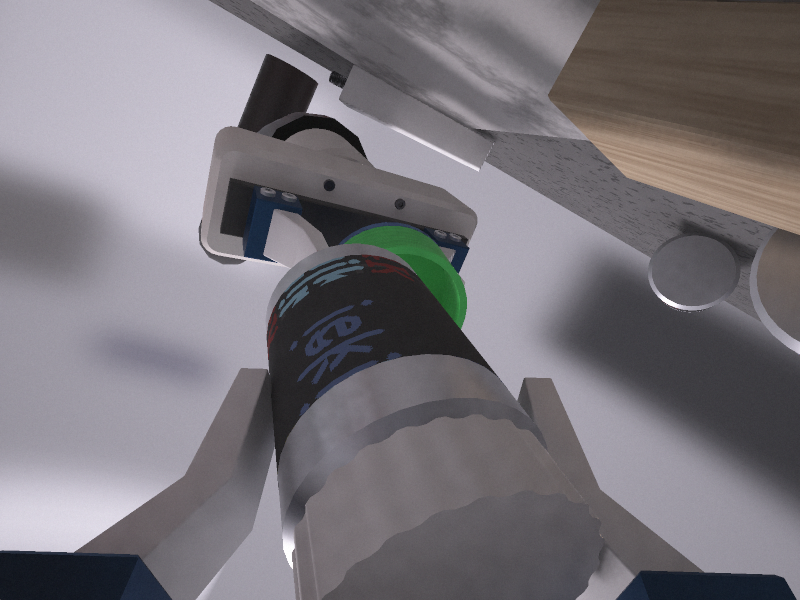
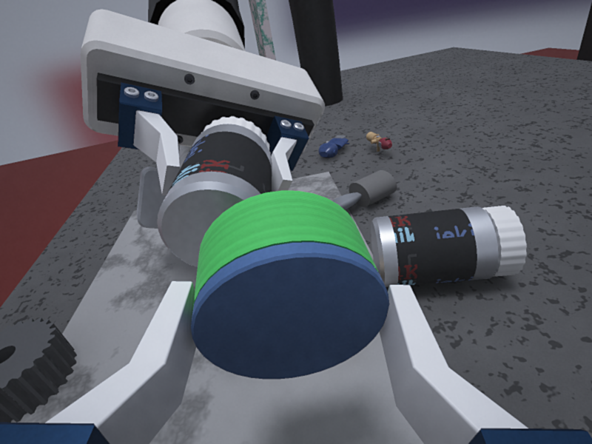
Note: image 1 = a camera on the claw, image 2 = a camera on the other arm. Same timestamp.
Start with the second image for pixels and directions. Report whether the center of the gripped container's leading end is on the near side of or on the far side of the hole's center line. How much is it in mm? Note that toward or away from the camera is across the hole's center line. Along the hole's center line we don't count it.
far side, 10 mm
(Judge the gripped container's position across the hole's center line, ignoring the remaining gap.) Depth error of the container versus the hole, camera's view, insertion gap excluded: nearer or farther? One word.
farther
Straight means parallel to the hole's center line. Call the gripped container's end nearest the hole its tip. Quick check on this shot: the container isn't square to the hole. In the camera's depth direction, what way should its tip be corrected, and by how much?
Away from the camera, 2°
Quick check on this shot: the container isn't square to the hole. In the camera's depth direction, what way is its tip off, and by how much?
Toward the camera, 2°
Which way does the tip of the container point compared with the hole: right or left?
Left
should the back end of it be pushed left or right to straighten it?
left
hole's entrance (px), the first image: [397, 314]
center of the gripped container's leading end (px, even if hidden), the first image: [348, 316]
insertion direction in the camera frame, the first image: [-0.18, -0.47, 0.87]
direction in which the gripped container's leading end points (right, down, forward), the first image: [-0.29, -0.45, 0.84]
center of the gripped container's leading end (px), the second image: [214, 233]
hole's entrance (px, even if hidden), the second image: [282, 259]
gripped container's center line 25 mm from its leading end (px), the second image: [222, 197]
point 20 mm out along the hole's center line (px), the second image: [275, 218]
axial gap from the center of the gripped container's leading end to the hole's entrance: 26 mm
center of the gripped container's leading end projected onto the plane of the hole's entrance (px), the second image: [210, 287]
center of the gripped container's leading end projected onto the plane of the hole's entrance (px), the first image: [341, 273]
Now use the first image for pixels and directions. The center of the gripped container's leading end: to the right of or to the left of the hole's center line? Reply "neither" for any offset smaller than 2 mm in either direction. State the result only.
left
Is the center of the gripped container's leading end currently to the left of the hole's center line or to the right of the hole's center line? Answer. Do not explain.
left
